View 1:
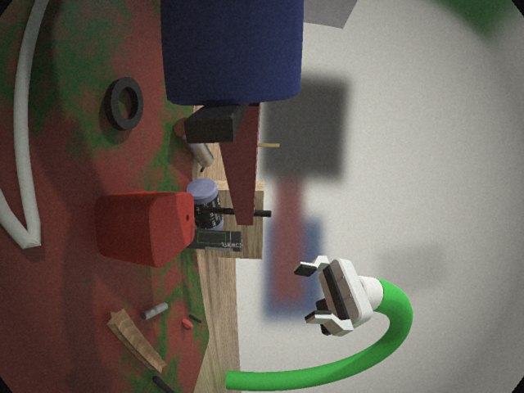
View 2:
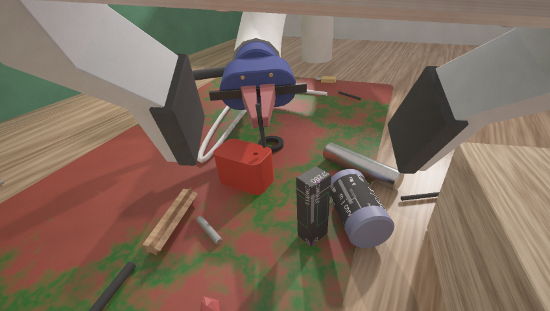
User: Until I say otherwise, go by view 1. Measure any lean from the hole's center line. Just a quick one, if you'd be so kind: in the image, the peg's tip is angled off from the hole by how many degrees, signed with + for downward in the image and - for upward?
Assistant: -2°
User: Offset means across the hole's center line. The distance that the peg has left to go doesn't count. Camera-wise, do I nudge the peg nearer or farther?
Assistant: nearer
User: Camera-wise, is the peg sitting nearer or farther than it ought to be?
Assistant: farther
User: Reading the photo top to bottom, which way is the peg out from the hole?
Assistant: Toward the top
